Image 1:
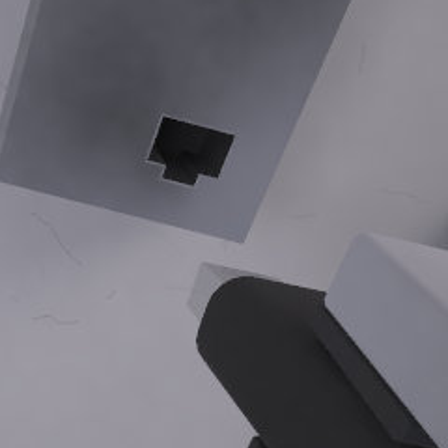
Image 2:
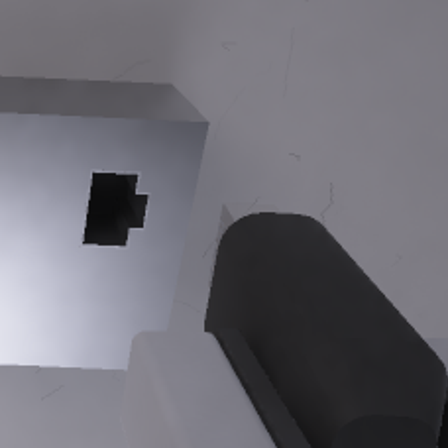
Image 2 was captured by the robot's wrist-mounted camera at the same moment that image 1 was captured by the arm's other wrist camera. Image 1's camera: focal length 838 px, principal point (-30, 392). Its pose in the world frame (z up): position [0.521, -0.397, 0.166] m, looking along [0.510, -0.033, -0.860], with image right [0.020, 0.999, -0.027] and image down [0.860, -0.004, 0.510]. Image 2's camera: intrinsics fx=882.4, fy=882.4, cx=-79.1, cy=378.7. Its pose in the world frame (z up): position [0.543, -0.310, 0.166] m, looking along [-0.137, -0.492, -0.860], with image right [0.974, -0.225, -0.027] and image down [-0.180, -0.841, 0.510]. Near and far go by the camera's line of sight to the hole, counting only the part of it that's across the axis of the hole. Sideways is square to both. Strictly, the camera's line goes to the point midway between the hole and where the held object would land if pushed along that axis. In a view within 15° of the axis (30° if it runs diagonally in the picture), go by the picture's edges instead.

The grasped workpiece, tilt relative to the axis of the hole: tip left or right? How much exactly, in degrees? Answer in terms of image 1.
left, 4°

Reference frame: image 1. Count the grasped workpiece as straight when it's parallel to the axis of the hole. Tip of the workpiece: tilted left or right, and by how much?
Left by 4°

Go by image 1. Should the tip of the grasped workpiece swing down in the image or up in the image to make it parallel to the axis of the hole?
up

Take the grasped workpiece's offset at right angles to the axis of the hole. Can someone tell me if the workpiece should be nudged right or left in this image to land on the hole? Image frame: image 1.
It should be nudged left.

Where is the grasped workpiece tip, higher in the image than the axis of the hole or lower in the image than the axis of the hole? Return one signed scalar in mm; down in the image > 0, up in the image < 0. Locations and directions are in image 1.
13.4
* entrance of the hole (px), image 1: (190, 147)
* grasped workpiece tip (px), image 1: (231, 290)
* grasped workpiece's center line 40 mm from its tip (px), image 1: (359, 419)
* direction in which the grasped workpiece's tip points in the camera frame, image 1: [-0.04, -0.43, 0.90]
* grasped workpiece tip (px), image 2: (240, 245)
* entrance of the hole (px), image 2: (109, 210)
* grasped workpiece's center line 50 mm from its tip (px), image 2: (353, 440)
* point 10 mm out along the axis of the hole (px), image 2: (120, 232)
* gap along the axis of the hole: 26.9 mm
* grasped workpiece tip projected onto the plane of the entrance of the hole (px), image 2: (192, 181)
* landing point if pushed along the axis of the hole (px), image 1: (193, 226)

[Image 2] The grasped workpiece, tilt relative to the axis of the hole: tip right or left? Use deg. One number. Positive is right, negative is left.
3

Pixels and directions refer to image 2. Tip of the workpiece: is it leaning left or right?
Right.
